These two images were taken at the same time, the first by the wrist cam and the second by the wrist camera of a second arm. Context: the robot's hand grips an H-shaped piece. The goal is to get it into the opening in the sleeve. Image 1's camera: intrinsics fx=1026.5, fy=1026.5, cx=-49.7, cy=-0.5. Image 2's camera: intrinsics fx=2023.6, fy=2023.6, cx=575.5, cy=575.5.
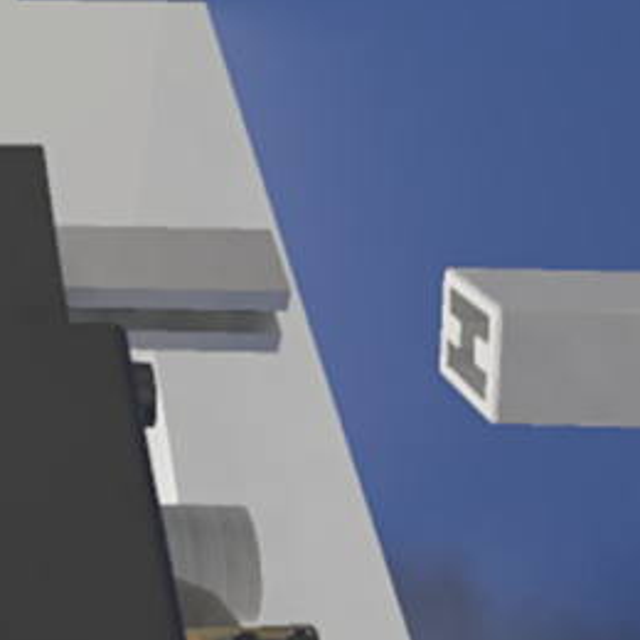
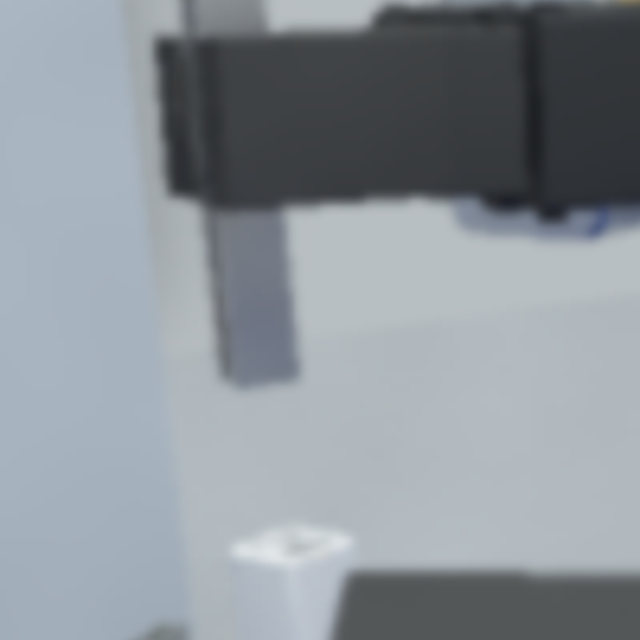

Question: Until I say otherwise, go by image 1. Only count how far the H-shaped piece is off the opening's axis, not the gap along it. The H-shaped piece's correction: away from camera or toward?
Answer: Away from the camera.
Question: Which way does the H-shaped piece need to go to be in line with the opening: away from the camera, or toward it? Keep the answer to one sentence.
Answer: It needs to go away from the camera.
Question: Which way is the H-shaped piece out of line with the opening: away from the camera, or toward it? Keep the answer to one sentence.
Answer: It is out of line toward the camera.
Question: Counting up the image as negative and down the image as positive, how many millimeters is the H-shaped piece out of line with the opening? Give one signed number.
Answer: -5.3 mm
